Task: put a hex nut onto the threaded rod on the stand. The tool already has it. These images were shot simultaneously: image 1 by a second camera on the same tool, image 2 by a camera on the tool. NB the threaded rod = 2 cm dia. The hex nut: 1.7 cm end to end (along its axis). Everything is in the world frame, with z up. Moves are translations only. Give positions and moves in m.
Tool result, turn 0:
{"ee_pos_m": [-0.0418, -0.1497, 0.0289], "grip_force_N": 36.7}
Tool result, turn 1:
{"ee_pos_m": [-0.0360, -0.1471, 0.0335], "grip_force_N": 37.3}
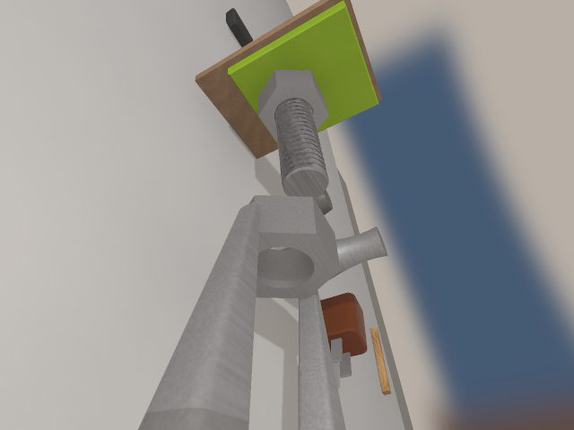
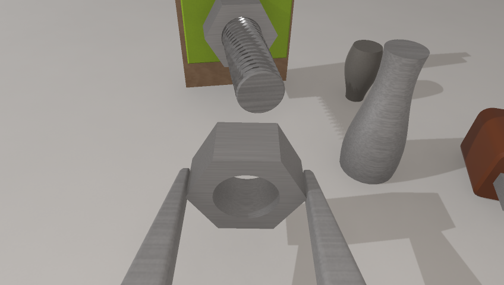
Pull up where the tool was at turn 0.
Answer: [-0.0418, -0.1497, 0.0289]
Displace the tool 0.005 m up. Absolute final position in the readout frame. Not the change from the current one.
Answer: [-0.0360, -0.1471, 0.0385]
